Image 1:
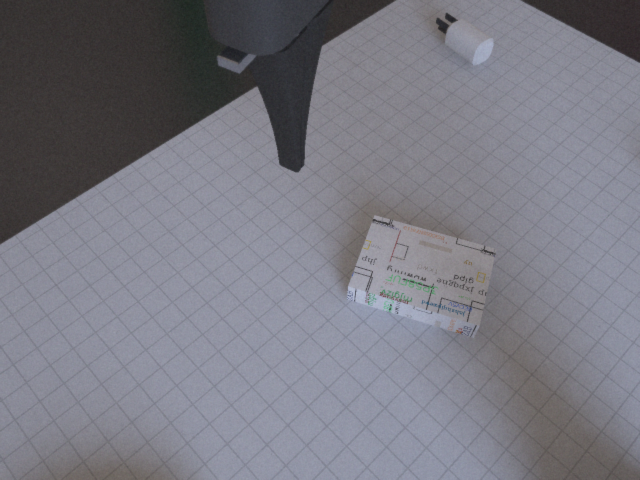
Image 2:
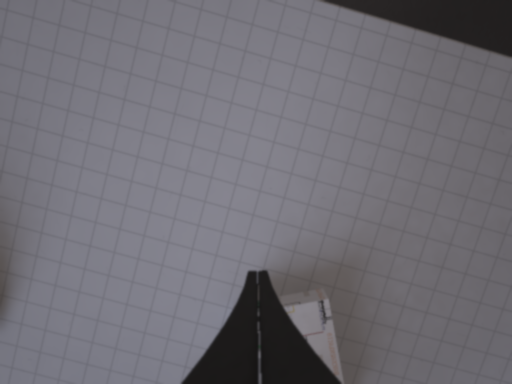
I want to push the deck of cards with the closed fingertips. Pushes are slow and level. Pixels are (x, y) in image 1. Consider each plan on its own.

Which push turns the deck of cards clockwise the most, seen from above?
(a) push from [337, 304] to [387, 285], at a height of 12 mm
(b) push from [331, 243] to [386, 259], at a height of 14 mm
(a)

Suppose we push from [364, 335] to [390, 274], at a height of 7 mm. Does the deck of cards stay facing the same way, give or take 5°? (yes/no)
no

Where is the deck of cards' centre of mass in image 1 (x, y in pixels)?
[422, 273]

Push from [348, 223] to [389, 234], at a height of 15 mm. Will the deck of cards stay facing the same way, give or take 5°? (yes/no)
no

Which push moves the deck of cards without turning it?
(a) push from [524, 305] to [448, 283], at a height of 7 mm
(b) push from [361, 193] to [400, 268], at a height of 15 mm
(a)
